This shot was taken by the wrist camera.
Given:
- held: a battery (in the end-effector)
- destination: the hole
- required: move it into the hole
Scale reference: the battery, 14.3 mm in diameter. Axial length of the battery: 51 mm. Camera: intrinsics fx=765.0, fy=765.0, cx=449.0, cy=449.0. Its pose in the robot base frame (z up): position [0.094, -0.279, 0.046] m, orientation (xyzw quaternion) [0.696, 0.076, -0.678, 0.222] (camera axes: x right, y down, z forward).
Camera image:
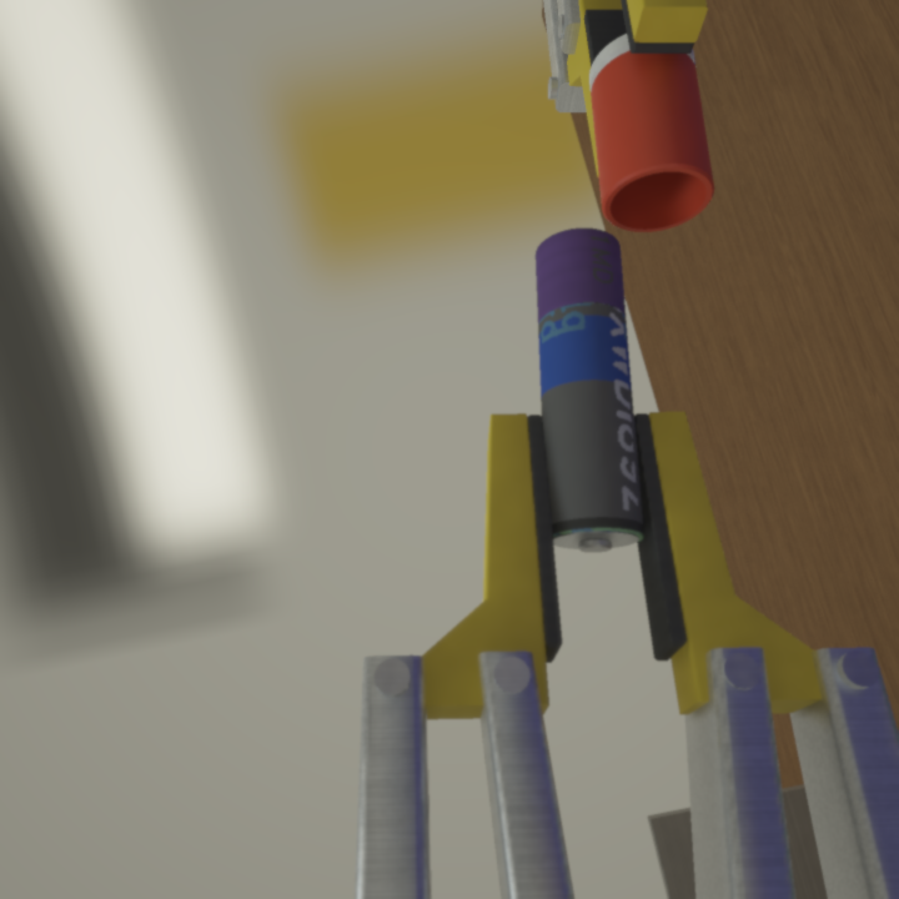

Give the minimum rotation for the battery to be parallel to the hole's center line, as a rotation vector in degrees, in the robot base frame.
[1, 1, 0]
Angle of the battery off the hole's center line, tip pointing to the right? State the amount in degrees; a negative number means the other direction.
1
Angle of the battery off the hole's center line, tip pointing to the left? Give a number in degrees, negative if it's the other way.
-1
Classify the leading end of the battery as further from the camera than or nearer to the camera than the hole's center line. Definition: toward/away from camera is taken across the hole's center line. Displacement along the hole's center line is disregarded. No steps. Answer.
Further
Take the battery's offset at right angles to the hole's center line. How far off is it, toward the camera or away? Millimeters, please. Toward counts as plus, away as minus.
-6.2 mm
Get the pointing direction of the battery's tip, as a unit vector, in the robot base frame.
[-0.67, 0.71, -0.19]
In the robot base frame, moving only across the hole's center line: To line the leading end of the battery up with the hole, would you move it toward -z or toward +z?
-z
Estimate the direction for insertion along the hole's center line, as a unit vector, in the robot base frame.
[-0.67, 0.72, -0.17]
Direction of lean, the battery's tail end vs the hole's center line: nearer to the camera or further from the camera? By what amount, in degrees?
Nearer, 1°
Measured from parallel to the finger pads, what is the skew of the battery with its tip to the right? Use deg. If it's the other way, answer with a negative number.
1
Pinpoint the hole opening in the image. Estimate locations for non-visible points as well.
(657, 202)
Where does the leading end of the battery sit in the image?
(577, 250)
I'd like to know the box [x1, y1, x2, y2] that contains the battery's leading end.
[535, 225, 620, 273]
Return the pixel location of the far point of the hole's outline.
(658, 228)
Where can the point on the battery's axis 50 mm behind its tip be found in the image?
(594, 541)
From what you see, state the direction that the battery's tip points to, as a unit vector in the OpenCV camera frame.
[0.00, -0.95, 0.32]
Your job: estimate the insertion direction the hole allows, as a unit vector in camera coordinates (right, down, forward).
[-0.02, -0.95, 0.31]
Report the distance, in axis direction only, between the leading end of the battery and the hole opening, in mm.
2.5 mm
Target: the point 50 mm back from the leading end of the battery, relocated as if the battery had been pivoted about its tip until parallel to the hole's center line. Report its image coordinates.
(602, 541)
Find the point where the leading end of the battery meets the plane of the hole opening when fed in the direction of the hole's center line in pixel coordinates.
(576, 238)
